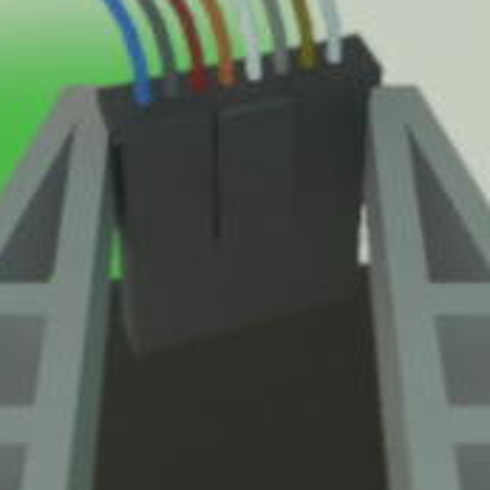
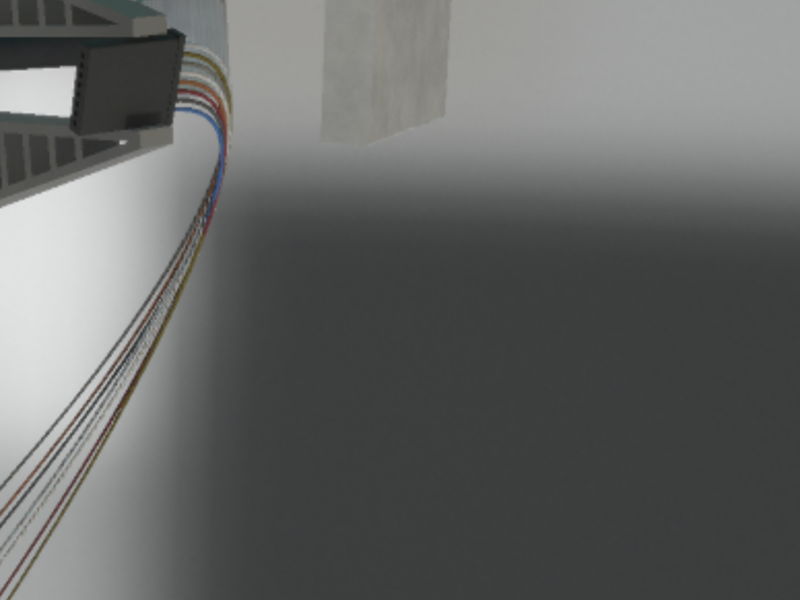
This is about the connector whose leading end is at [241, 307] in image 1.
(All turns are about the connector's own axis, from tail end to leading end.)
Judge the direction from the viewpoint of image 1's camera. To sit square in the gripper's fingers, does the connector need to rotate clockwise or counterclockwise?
Clockwise
